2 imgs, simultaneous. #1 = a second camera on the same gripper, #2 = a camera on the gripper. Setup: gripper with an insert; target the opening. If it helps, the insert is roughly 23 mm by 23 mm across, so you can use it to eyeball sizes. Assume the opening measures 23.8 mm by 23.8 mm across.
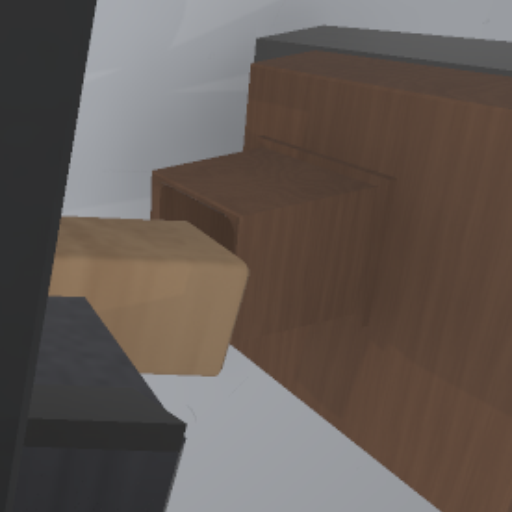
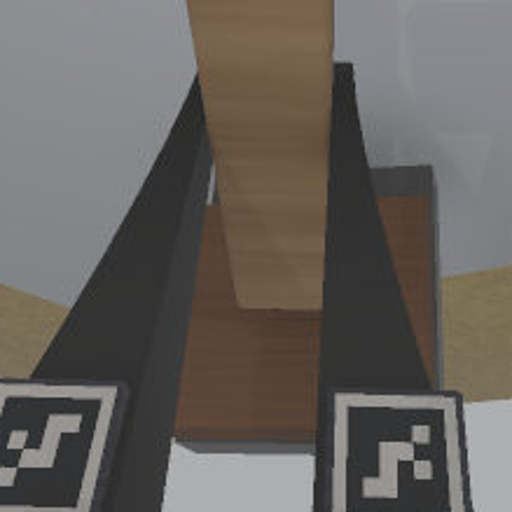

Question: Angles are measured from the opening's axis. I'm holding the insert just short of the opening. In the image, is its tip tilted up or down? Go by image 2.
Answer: Down

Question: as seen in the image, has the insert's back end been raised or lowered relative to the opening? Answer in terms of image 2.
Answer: it's been raised.

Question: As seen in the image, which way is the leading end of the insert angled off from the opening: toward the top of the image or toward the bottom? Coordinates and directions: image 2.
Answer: bottom

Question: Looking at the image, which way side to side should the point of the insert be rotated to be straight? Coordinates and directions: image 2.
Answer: Right

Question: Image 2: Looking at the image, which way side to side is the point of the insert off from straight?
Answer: Left

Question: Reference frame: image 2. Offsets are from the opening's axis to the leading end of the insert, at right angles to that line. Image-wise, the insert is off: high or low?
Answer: Low

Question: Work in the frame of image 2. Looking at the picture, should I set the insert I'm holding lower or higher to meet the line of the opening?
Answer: higher

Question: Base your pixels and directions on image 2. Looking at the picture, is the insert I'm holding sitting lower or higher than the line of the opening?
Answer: lower

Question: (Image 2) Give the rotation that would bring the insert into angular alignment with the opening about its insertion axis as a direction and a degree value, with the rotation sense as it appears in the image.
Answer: clockwise 2 deg

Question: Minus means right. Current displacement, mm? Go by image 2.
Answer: 1.9 mm

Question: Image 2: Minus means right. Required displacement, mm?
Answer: -1.9 mm

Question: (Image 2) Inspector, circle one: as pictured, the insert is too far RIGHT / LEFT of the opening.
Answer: Left
